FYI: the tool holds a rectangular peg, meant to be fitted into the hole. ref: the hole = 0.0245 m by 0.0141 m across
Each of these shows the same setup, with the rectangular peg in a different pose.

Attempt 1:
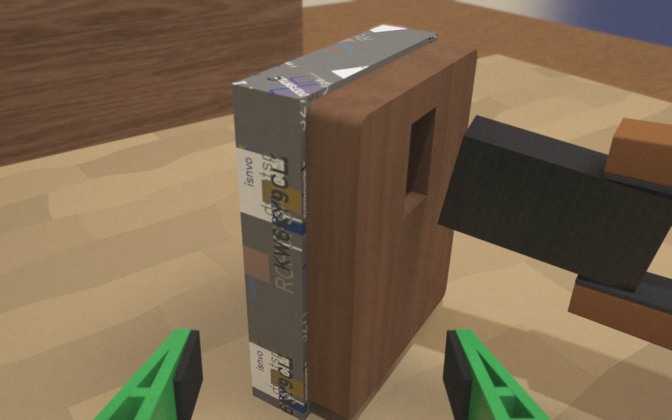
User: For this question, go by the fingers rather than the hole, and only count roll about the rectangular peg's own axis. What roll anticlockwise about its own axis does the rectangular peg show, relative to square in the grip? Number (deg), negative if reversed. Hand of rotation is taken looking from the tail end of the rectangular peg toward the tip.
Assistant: 1
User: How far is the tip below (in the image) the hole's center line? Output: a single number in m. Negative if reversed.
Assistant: -0.001
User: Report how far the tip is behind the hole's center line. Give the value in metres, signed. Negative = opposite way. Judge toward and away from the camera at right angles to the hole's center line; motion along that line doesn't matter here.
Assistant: 0.003
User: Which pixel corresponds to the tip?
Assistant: (456, 169)

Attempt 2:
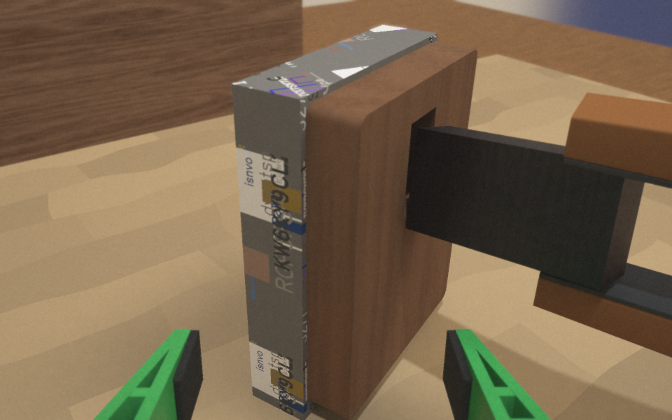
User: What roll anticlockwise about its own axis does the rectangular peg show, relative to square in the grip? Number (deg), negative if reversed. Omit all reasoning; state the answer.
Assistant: -19
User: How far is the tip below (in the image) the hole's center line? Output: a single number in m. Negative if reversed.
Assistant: 0.003
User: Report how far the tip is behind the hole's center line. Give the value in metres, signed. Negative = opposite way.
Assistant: 0.001
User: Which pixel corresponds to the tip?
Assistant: (427, 176)

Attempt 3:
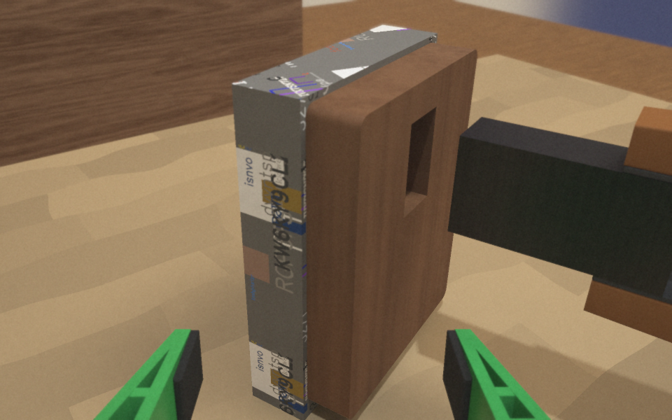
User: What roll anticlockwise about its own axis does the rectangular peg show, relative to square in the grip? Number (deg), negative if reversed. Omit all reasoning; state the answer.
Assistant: 0
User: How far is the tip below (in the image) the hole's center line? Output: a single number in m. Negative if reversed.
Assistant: 0.000
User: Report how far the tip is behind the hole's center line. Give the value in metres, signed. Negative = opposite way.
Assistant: 0.000
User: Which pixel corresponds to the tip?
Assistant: (464, 174)

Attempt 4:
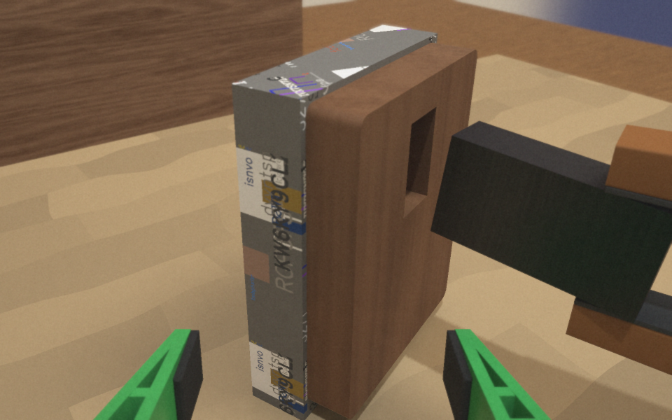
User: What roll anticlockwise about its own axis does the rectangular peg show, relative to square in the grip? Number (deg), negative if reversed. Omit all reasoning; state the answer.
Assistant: -3
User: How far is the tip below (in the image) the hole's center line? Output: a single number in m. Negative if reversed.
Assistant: 0.001
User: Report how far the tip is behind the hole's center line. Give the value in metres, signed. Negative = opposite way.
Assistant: -0.002
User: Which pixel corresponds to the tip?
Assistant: (454, 176)

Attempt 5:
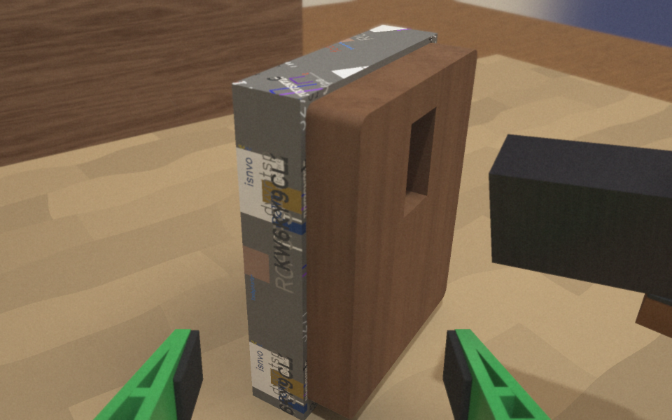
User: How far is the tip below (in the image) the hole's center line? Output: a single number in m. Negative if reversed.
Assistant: 0.004
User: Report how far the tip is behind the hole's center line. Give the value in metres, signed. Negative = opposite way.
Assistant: -0.010
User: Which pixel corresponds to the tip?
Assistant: (499, 199)

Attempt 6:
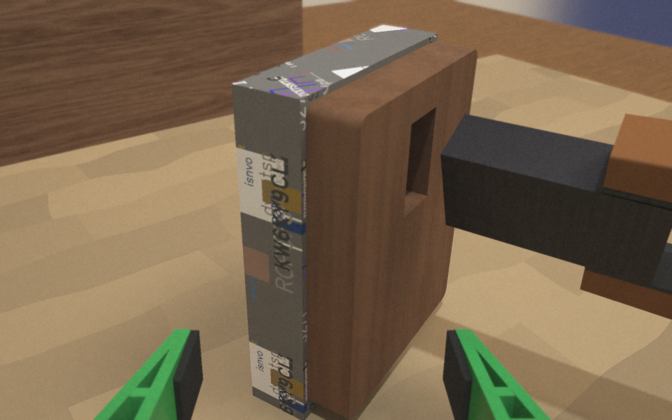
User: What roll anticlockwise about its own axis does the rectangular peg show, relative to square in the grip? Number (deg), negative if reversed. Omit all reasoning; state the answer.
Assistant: 0
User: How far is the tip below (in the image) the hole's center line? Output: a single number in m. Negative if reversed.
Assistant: 0.000
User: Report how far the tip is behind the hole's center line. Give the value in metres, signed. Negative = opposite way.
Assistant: 0.000
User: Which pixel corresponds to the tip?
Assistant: (454, 171)

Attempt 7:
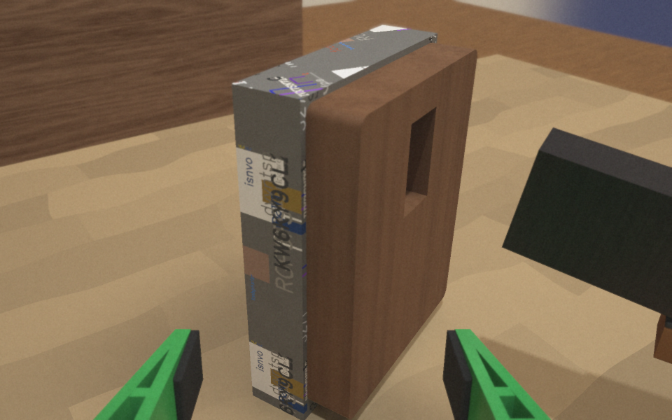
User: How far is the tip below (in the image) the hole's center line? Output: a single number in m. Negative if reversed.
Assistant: -0.001
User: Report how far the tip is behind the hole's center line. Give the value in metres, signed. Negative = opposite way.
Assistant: -0.005
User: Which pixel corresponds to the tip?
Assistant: (527, 187)

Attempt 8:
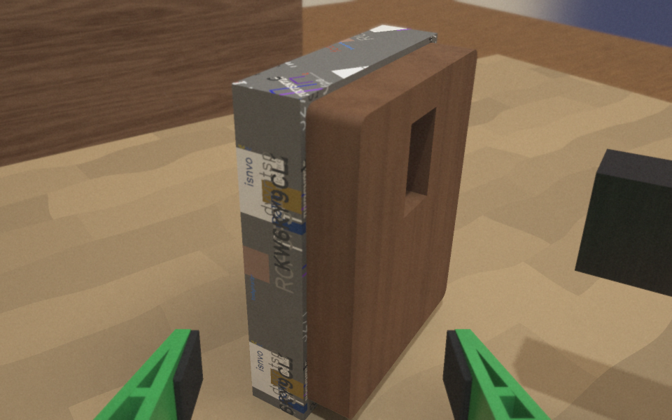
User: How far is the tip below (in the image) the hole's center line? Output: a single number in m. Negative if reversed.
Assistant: 0.001
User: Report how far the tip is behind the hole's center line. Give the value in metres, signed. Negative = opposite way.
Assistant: 0.005
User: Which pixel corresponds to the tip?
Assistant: (590, 210)
